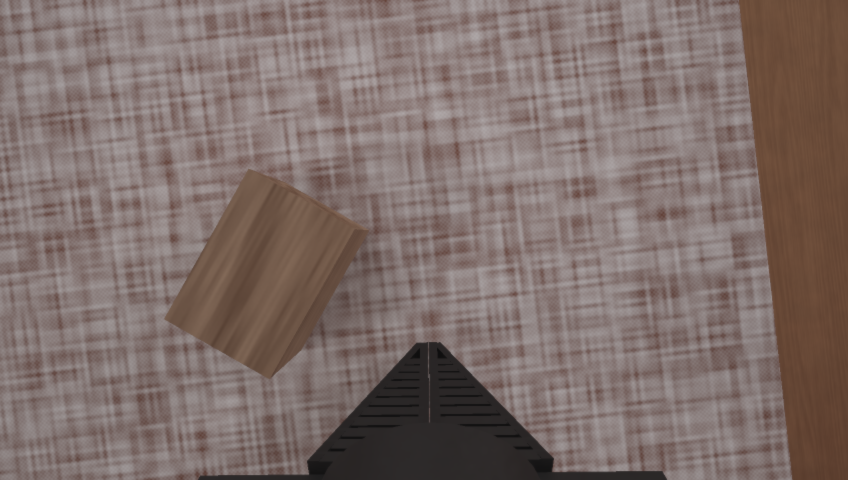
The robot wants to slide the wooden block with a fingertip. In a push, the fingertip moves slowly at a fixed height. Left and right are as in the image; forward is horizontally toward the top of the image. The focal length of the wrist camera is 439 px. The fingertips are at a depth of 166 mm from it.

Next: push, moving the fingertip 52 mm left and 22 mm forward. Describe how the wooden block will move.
It slides, and turns clockwise by about 35° (seen from above).

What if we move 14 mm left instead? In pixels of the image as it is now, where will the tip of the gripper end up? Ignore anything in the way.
(392, 347)

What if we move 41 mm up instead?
(429, 385)
